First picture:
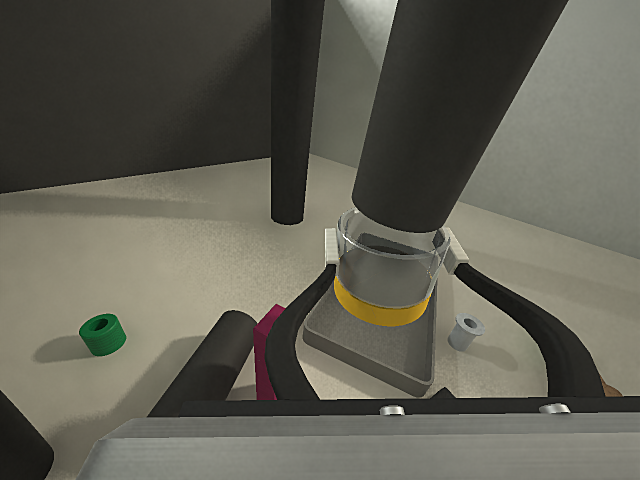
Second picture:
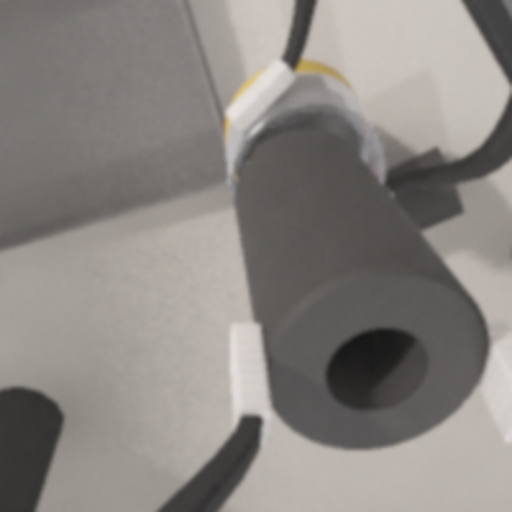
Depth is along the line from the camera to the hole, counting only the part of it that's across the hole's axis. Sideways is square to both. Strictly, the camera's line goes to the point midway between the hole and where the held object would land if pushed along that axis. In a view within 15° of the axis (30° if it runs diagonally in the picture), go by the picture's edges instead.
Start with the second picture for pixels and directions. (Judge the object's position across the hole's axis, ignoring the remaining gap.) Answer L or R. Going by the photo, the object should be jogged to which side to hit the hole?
R
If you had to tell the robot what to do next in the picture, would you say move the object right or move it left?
I'd say move it right.
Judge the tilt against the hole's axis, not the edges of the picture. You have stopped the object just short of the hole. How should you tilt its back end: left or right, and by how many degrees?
Left, 3°
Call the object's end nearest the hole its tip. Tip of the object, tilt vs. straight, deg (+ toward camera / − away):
-8°
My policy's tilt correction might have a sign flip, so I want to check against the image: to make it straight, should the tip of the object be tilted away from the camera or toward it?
The tip should be tilted toward the camera.
